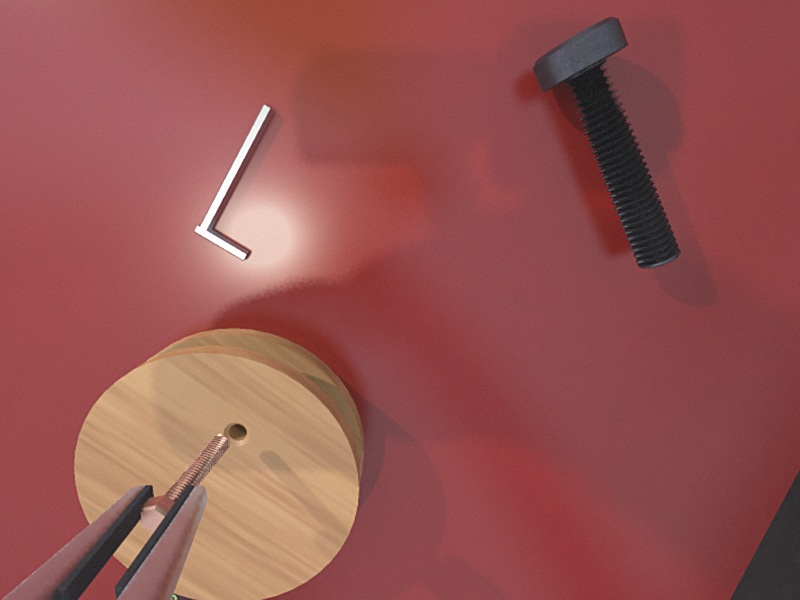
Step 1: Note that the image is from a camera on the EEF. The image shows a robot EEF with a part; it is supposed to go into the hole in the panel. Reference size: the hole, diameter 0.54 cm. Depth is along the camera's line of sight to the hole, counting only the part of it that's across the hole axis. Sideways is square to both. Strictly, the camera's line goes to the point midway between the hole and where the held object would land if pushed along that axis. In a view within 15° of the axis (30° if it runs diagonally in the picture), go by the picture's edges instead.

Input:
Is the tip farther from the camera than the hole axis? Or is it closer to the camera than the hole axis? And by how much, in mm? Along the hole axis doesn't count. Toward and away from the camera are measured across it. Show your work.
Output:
Tip at [222, 441], hole at [236, 434]
Gap along the axis ≈ 8.4 mm
Pushed straight in, it lands at [232, 426]
Its miss has a component of 5.1 px closer to the camera
Scale that way ≈ 3.1 px/mm
Offset = 5.1 / 3.1 = 1.6 mm
So: Closer, 1.6 mm

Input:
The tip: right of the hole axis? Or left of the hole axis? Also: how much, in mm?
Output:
Left, 2.2 mm

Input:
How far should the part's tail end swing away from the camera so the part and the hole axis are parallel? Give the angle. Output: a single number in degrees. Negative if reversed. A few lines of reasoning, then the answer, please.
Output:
Tip at [222, 441]
20 mm back along its center line: [177, 495]
If it were straight, that would be at [190, 486]
The difference has a component of 15.8 px farther from the camera
At about 3.74 px/mm, that's 15.8 / 3.74 = 4.2 mm
Its tail end leans asin(4.2 / 20) = 12° that way, so its tip points closer to the camera
So: -12

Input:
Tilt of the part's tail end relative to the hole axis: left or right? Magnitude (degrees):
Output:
Left, 4 degrees
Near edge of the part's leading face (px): [225, 435]
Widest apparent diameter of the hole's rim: 19 px
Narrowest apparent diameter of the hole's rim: 17 px
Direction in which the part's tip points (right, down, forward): [0.18, -0.36, 0.92]
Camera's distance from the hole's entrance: 15.0 cm
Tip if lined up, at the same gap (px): [226, 450]
